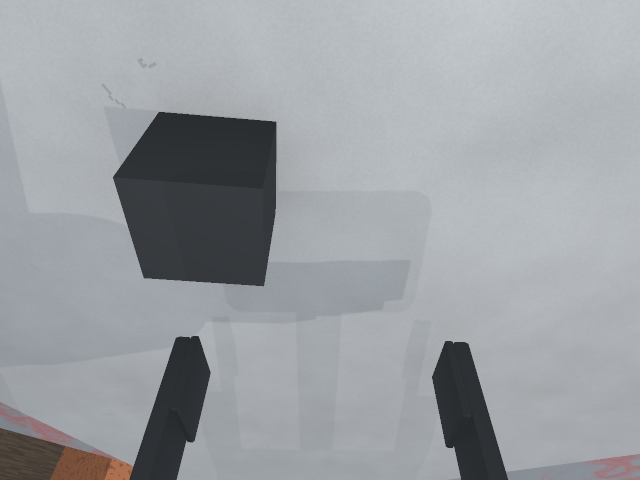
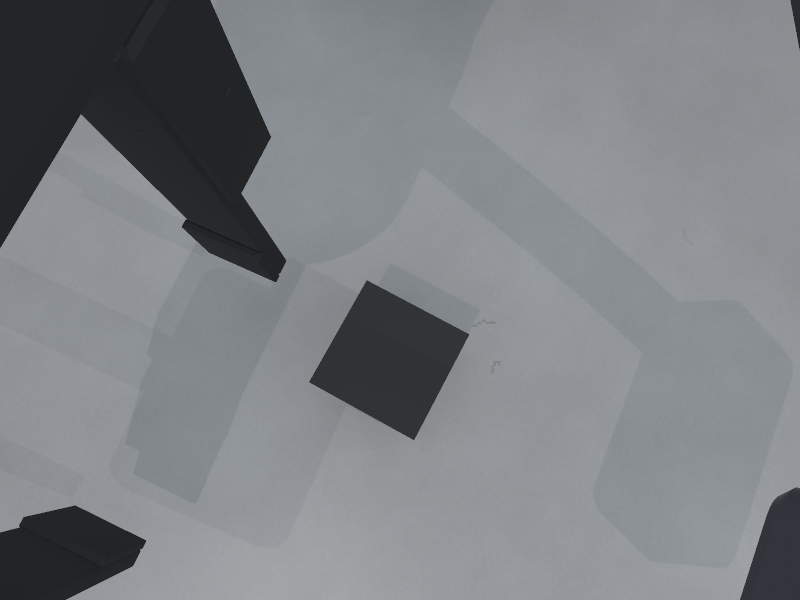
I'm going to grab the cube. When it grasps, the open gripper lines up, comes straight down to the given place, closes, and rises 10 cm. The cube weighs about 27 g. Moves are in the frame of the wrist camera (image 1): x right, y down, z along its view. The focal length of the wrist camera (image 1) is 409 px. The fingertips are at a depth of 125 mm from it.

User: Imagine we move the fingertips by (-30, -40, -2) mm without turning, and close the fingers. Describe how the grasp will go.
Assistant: It's held firmly, and lifts cleanly.
